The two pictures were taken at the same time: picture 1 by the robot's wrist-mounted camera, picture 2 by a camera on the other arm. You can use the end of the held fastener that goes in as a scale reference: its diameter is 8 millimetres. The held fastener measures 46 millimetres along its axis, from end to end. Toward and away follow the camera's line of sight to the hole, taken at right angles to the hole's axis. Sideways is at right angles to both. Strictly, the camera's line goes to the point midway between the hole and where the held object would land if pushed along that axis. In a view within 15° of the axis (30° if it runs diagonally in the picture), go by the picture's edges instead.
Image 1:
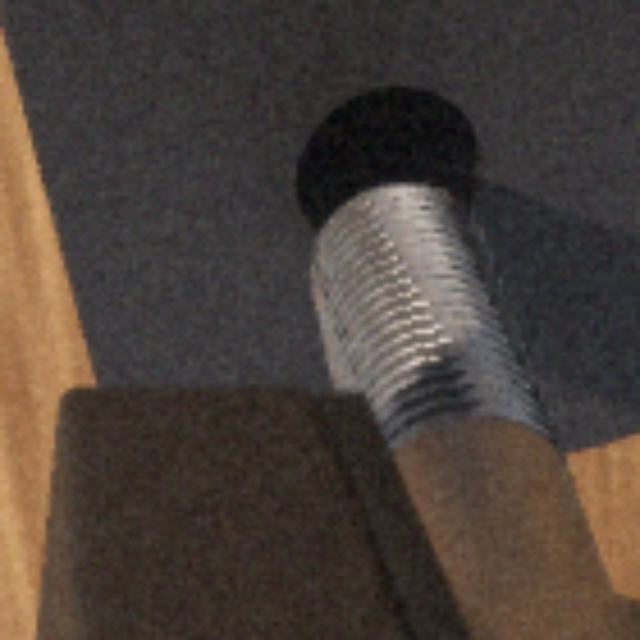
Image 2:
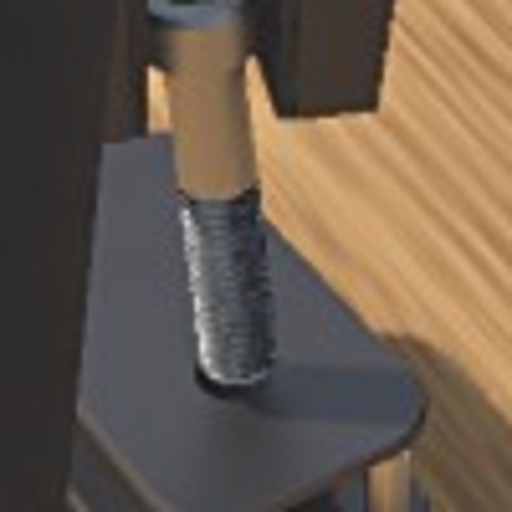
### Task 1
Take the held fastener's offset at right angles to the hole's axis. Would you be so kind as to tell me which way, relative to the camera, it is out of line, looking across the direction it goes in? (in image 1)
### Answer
Away from the camera
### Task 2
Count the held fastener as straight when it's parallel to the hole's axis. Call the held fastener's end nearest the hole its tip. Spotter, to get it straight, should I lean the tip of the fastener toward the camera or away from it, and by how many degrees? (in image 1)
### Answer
Toward the camera, 1.6°
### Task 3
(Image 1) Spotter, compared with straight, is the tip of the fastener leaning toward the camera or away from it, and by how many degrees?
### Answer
Away from the camera, 1.6°
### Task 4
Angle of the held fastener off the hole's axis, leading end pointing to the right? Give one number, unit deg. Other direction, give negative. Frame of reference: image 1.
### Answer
1.7
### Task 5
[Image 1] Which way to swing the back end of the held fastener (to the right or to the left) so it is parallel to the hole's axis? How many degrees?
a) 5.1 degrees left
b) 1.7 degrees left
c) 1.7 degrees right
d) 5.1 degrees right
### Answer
c
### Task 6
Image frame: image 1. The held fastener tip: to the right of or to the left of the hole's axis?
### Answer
Left
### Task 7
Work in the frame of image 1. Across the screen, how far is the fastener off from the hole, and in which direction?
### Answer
1 mm to the left
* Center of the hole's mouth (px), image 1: (388, 174)
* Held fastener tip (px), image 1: (395, 259)
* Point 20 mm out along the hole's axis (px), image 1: (464, 365)
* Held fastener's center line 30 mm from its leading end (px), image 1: (492, 589)
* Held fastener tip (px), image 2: (241, 358)
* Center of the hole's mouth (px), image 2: (236, 371)
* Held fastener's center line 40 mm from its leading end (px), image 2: (200, 37)
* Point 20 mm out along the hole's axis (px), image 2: (225, 218)
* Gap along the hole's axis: 4 mm
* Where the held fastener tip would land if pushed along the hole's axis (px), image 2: (243, 388)
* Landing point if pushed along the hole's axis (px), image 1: (382, 225)
